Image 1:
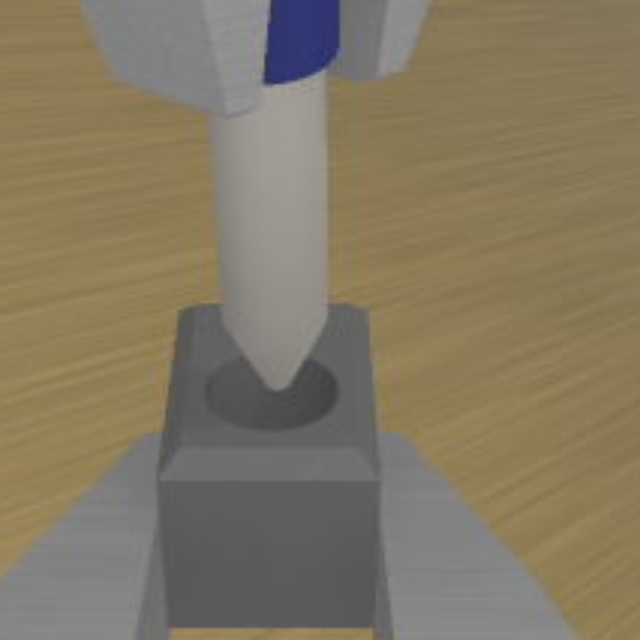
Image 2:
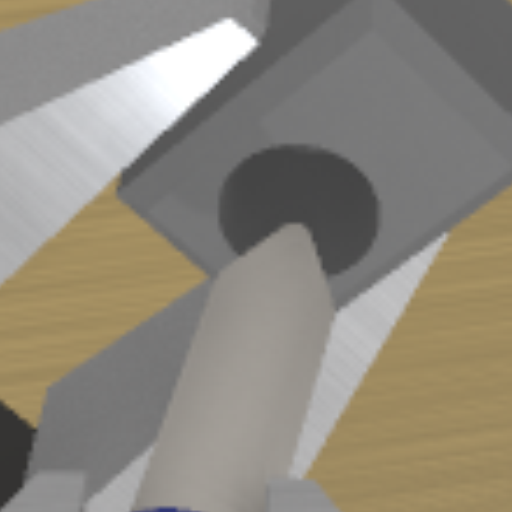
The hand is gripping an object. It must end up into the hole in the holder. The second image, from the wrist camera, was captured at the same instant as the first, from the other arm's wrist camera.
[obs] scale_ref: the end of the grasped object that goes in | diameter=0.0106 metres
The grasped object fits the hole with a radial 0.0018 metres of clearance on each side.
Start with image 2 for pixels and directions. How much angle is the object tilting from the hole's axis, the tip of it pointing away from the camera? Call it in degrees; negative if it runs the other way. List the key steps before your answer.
If it were straight, the object would be seen about 34° from end-on
It's seen about 41° from end-on
Its back end leans 41 - 34 = 7° away from the camera, so its tip points toward the camera
Answer: -7
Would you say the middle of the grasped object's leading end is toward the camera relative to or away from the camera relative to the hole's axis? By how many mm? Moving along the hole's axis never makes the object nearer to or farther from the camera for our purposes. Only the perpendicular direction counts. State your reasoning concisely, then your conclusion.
Image 2: tip at (295, 234), hole at (298, 214)
Image 1: tip at (277, 381), hole at (271, 390)
Let g be the gap along the axis, d the offset away from image 2's camera, and s the offset to the right in image 2
s ≈ 0.0 mm
In image 2 it looks 1.8 mm out along the axis: 0.56 g + 0.83 d = 1.8
In image 1 it looks 0.9 mm out along the axis: 0.81 g - 0.46 d + 0.35 s = 0.9
Solving: g = 1.7 mm, d = 1.0 mm
Answer: 1.0 mm away
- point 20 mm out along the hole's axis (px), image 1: (269, 221)
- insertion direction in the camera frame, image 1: [0.00, 0.82, 0.58]
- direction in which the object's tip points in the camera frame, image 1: [0.02, 0.72, 0.70]
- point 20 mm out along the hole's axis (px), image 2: (278, 353)
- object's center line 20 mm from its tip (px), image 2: (244, 391)
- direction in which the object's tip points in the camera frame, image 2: [0.22, -0.65, 0.72]
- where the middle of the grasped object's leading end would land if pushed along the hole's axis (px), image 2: (297, 224)
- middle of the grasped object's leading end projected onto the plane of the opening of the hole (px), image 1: (278, 394)
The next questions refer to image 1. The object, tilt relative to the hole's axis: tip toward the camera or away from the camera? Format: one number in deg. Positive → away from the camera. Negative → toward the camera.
9
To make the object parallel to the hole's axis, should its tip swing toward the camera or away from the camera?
toward
